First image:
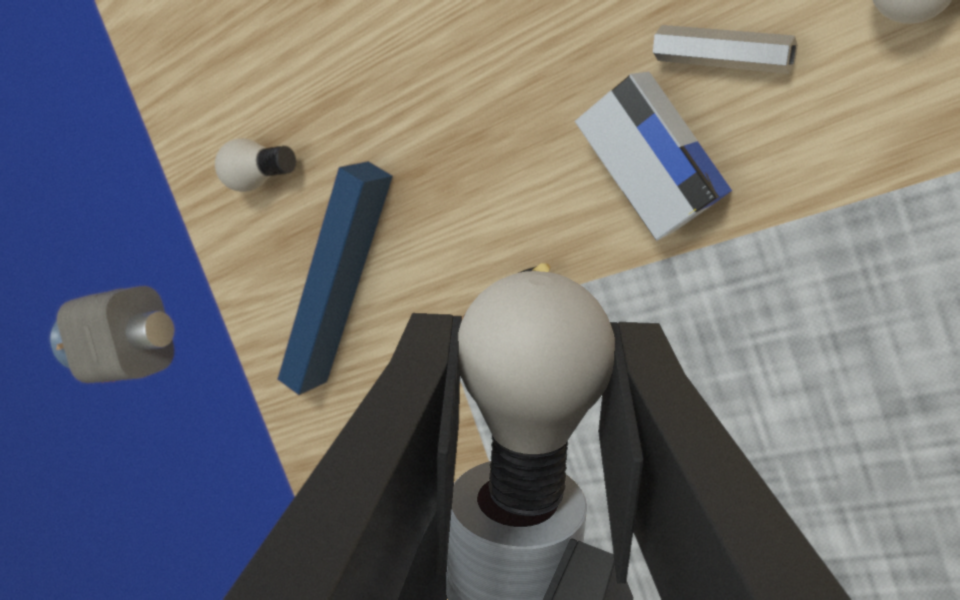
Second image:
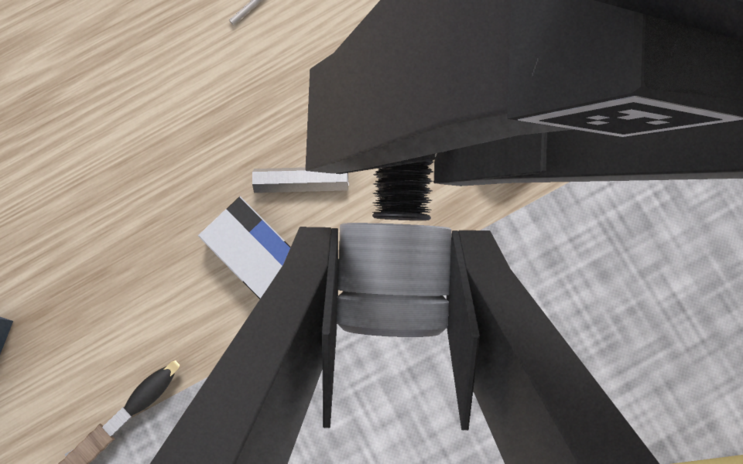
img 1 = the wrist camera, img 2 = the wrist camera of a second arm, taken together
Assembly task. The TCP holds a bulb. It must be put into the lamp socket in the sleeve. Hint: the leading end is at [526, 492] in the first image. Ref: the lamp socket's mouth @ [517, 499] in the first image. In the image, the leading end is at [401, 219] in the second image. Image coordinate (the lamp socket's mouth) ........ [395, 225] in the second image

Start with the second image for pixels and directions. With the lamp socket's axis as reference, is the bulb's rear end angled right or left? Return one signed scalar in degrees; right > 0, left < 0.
-0.1
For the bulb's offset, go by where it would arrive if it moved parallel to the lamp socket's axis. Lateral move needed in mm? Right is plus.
-1 mm
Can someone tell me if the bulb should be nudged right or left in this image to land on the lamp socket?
It should be nudged left.
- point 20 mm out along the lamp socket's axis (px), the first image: [523, 409]
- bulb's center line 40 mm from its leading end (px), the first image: [538, 299]
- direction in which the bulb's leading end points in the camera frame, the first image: [-0.03, 0.88, 0.47]
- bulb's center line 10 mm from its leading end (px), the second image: [403, 175]
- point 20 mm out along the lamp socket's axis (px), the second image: [399, 138]
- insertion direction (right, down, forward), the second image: [-0.04, 1.00, -0.03]
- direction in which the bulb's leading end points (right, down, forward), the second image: [-0.04, 1.00, -0.03]
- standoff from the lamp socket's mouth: 0.2 cm
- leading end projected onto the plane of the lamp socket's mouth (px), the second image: [401, 226]
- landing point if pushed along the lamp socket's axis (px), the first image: [525, 499]
